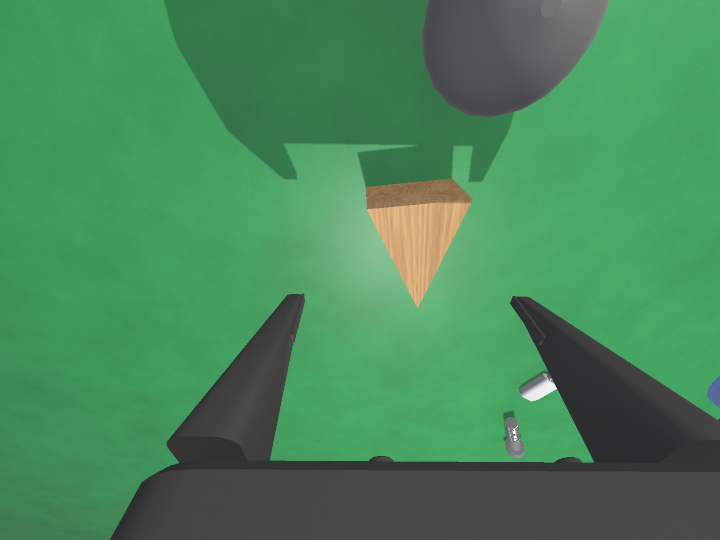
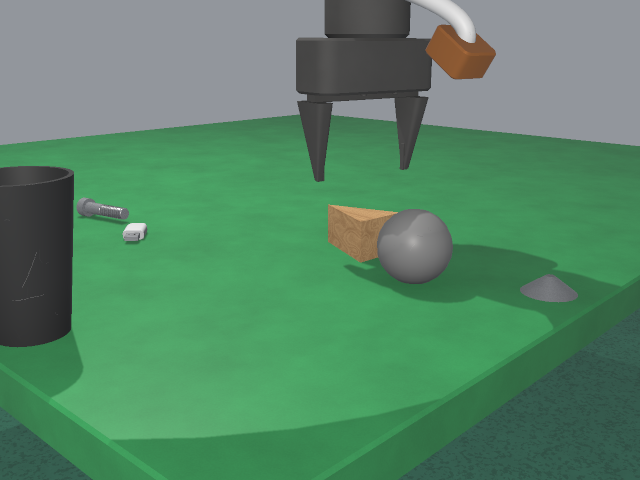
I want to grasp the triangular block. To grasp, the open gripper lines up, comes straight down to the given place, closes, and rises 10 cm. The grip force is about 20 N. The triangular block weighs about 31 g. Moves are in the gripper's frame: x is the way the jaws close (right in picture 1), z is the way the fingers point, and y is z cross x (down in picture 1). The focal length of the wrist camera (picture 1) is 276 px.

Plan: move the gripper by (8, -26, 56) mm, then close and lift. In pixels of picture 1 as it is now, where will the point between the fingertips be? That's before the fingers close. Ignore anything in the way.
(413, 195)

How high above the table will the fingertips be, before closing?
9 mm

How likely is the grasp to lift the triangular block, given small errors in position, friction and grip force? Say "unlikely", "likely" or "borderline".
likely
